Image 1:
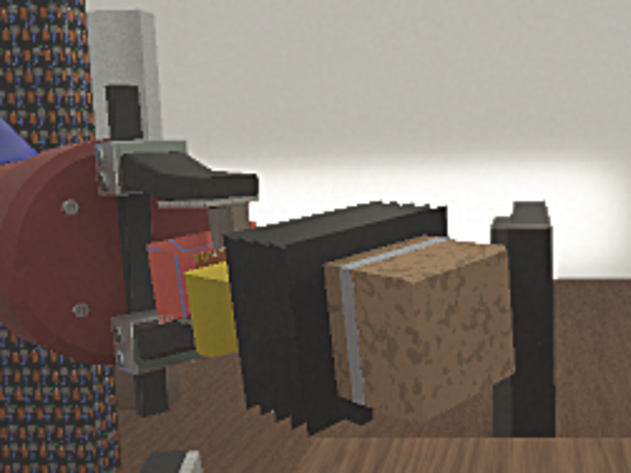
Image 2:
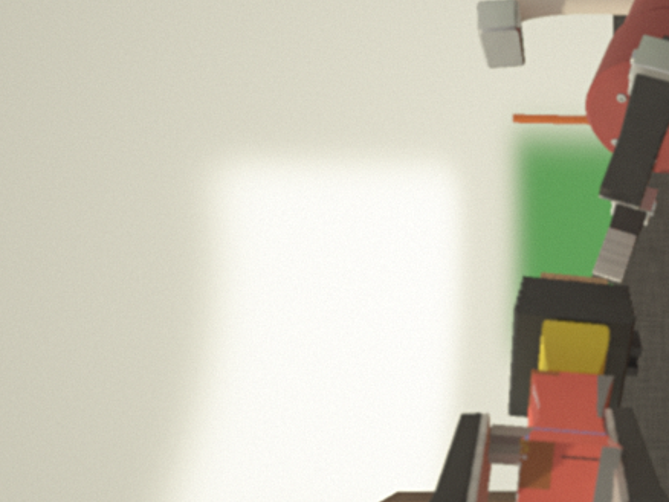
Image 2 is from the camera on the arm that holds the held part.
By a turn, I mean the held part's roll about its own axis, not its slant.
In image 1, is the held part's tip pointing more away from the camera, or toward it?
toward
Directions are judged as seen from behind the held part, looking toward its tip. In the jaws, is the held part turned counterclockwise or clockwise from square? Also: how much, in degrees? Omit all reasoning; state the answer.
5° clockwise
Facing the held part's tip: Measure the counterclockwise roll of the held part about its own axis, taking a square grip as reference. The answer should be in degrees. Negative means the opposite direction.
5
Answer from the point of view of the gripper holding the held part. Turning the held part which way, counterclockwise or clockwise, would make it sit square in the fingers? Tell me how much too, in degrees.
5° counterclockwise
